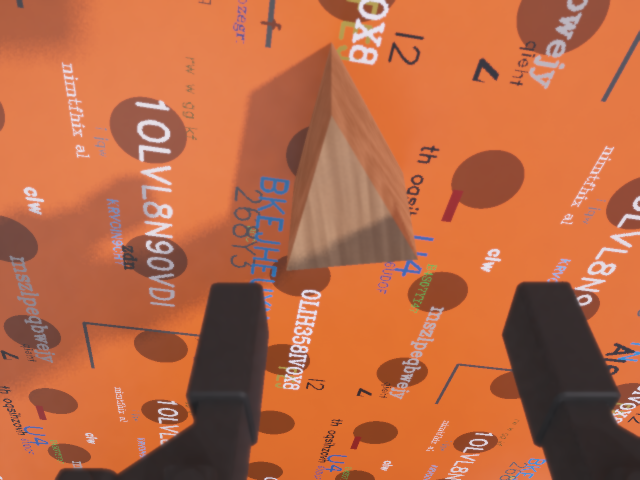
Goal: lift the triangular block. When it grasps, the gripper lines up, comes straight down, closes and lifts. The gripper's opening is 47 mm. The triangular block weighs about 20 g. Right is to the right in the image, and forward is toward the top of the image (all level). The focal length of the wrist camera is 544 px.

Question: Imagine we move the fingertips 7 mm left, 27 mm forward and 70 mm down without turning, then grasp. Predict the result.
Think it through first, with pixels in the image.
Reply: Open fingertips: (257, 37) and (439, 34)
Their height above the table: 7 mm
Way in: clear.
The fingers overlap it by 34 mm from their tips.
Width at the pads: 1 mm
Once gripped, the pads press on it about 20° from head-on.
Weight: about 20 g
Center of mass: (344, 176), 29 mm horizontally from the middle of where it's gripped
The pads can hold that.
Answer: It's held firmly, and lifts cleanly.

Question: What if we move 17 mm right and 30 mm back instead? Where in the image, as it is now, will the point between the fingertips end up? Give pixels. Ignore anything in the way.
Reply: (449, 396)

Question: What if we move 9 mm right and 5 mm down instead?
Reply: (430, 291)
